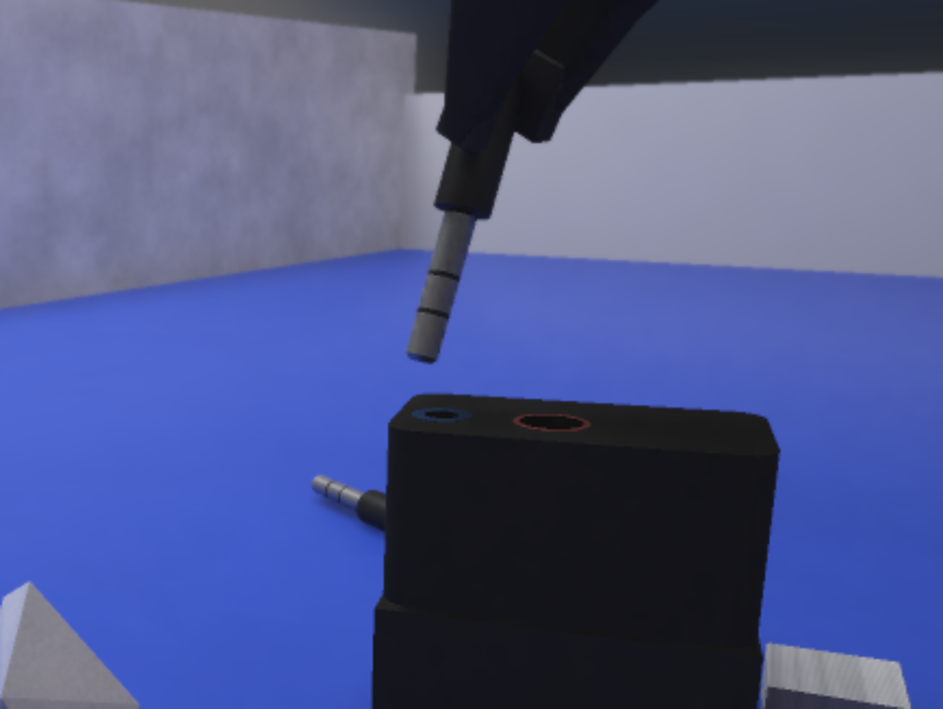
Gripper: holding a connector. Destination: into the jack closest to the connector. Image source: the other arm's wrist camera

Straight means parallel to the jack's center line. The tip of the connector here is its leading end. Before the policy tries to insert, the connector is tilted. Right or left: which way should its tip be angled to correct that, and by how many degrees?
Right, 13 degrees
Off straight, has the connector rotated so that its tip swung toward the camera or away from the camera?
Toward the camera
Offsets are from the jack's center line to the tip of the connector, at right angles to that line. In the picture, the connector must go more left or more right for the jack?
More right
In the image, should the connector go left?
No
